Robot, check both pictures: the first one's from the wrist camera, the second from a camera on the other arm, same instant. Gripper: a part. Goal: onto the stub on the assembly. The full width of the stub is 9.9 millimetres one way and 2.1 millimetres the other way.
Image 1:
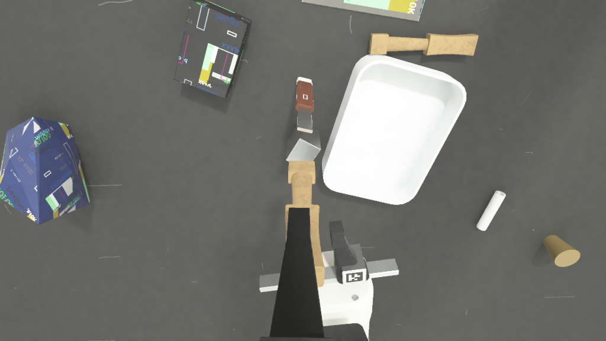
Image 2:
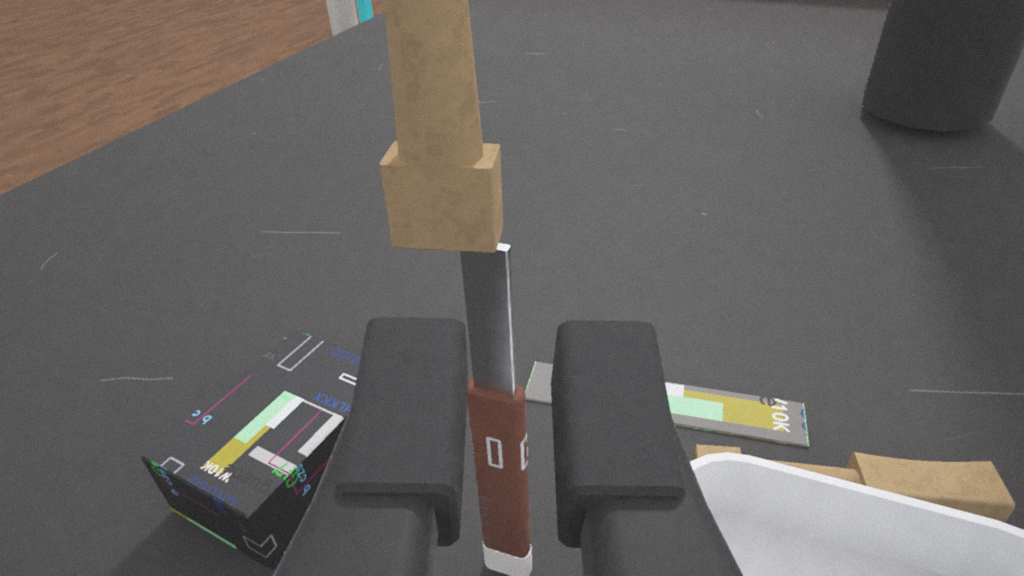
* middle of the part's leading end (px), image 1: [301, 166]
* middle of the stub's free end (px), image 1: [304, 130]
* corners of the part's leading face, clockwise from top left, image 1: [288, 160], [314, 160], [314, 172], [288, 171]
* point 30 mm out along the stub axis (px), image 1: [305, 152]
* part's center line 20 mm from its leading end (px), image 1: [301, 183]
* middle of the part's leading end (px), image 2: [449, 237]
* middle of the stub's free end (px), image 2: [484, 244]
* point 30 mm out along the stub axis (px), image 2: [472, 89]
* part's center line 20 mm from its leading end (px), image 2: [436, 112]
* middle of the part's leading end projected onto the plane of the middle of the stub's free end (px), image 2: [456, 305]
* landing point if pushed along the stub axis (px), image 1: [301, 156]
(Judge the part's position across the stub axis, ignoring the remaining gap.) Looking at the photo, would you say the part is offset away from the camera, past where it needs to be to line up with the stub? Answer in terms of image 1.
Yes
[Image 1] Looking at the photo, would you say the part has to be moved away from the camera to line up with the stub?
No
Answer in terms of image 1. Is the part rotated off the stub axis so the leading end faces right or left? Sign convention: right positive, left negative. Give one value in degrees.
-1
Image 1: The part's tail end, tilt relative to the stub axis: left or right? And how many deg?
1° right
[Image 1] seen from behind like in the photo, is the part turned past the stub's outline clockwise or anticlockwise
anticlockwise
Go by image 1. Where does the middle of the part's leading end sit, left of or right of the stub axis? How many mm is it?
2.0 mm left
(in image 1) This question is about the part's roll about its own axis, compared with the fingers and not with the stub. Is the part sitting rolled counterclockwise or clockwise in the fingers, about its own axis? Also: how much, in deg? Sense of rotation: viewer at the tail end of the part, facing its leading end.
0°
